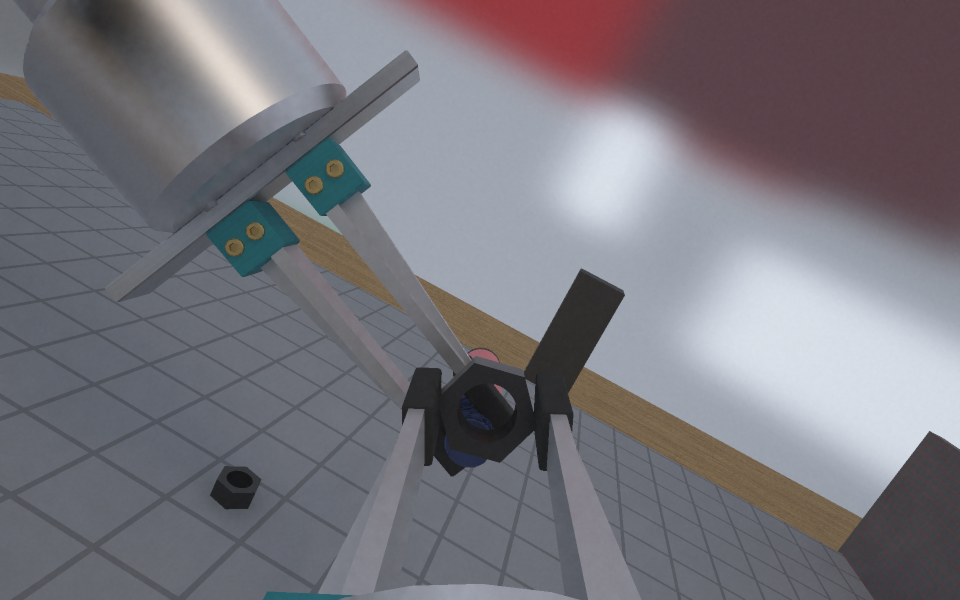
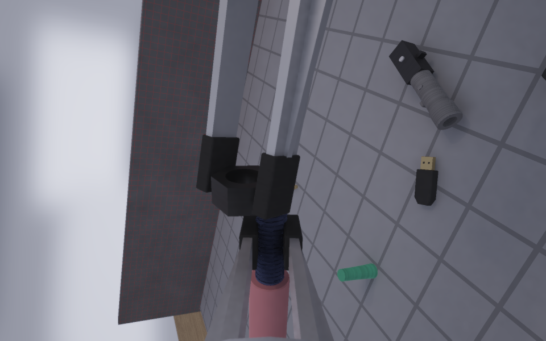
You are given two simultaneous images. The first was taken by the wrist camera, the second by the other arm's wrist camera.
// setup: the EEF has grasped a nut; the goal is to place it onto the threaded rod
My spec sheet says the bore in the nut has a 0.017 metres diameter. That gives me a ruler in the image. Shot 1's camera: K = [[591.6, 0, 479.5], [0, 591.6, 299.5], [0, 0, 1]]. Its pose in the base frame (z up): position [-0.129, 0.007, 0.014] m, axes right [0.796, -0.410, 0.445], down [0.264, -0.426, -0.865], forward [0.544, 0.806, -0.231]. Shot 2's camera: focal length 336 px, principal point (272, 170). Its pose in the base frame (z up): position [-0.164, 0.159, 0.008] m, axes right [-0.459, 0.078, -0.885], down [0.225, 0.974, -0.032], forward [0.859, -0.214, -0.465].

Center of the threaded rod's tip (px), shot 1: (469, 443)
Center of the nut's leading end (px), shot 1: (487, 402)
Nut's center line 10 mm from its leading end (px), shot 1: (487, 410)
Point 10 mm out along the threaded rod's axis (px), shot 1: (467, 453)
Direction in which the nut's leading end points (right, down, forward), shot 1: [0.02, -0.05, 1.00]
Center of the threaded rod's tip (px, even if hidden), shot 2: (272, 201)
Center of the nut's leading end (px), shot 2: (244, 202)
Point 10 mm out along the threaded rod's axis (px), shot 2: (272, 182)
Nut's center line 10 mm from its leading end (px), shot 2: (244, 183)
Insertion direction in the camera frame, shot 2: [-0.03, 0.92, 0.38]
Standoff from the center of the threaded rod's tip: 2.7 mm
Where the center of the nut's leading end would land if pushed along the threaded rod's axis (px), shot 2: (244, 207)
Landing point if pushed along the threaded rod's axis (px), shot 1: (487, 400)
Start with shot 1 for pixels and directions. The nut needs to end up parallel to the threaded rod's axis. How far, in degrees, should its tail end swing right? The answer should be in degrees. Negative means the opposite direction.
0
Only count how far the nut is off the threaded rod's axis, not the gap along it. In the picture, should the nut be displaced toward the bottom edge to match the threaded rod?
Yes
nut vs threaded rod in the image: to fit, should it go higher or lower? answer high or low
low
